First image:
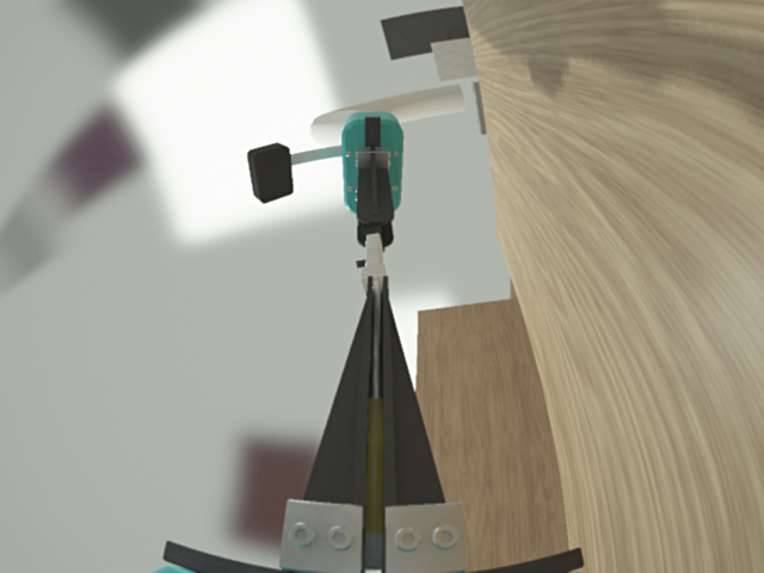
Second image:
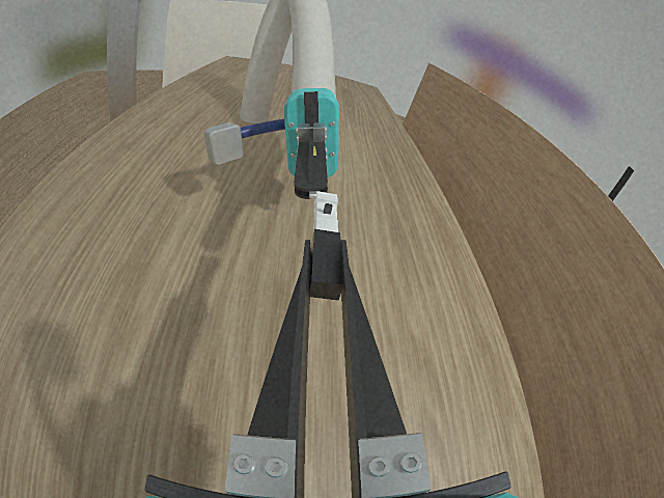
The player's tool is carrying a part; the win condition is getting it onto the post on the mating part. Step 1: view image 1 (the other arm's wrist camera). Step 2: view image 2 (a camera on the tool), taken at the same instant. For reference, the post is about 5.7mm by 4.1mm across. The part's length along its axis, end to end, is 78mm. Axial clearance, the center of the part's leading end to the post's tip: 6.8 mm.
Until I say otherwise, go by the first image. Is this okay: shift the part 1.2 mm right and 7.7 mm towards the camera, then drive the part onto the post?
No. Roll the part 11.4° counterclockwise, as seen from its back end. Then make that move, and slide it straight on.
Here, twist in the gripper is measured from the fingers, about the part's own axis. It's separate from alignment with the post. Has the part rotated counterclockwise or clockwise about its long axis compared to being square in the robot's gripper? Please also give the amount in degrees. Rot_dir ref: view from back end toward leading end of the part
clockwise, 10.9°
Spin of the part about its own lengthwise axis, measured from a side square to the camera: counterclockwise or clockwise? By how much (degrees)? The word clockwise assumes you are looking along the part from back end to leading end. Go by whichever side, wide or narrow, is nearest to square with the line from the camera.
clockwise, 10.1°
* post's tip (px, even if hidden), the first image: [378, 284]
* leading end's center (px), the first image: [375, 288]
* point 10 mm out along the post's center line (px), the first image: [378, 271]
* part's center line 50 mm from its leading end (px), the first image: [374, 235]
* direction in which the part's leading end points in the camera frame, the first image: [0.03, 0.64, -0.77]
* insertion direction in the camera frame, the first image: [0.00, 0.62, -0.79]
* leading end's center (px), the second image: [325, 200]
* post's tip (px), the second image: [313, 197]
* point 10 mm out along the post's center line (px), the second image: [313, 205]
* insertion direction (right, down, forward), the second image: [-0.05, -0.65, 0.76]
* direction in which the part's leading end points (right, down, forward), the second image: [-0.02, -0.63, 0.78]
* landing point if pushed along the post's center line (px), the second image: [325, 195]
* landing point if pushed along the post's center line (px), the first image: [375, 297]
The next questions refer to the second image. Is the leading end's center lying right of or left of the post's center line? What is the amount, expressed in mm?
right, 7.7 mm
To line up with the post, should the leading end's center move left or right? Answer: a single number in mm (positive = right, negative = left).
-7.7
